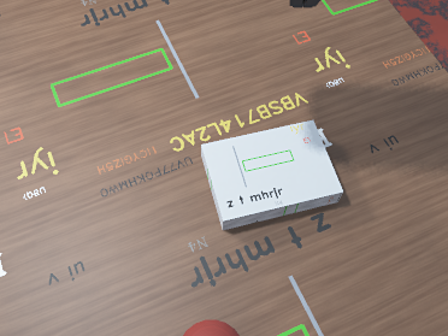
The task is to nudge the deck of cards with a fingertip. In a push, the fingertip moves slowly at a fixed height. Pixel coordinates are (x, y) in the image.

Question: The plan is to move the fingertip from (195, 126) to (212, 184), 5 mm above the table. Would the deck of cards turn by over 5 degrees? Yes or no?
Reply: Yes

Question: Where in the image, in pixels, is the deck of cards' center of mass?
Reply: (269, 173)
